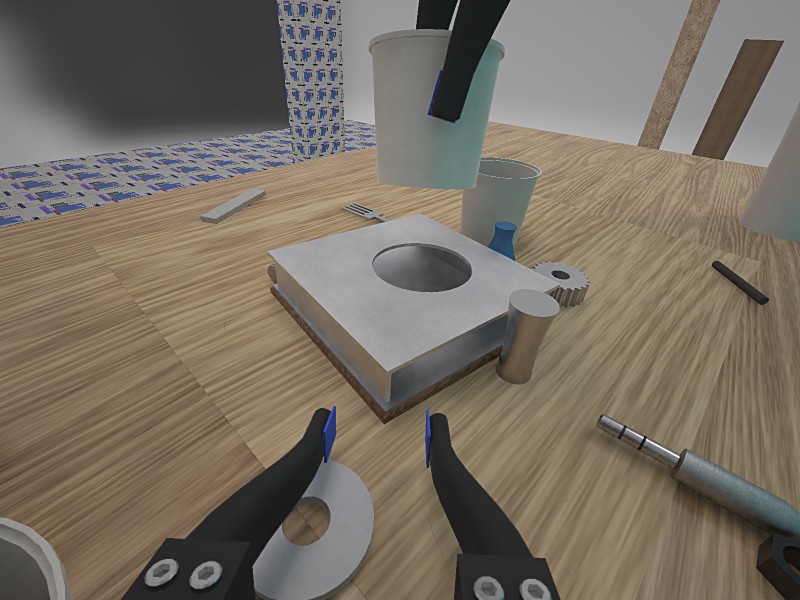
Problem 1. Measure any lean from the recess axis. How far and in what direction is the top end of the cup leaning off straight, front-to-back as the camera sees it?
13° away from the camera
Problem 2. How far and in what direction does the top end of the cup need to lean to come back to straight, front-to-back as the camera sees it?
13° toward the camera
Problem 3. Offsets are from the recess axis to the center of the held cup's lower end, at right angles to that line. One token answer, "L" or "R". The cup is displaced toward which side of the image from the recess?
L
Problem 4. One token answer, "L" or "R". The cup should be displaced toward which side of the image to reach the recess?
R
